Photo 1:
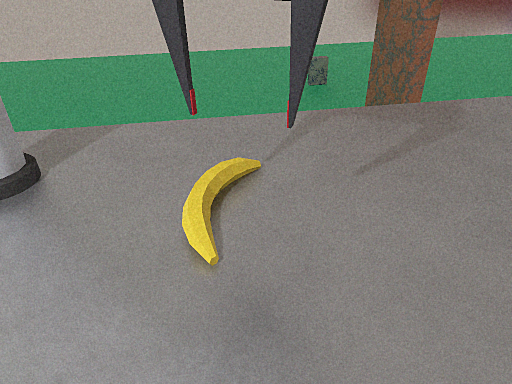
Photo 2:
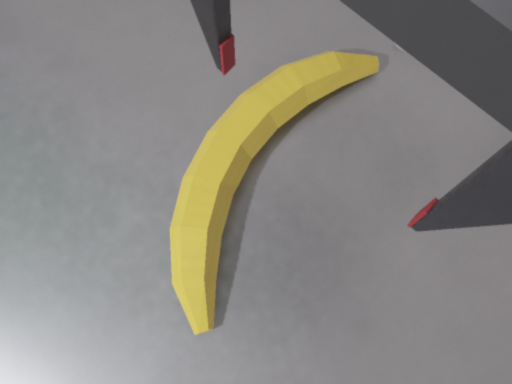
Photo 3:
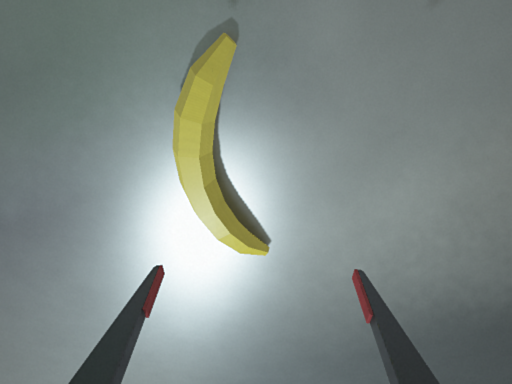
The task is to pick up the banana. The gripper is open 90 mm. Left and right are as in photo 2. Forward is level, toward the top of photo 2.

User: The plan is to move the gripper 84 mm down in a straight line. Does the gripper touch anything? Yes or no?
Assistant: Yes
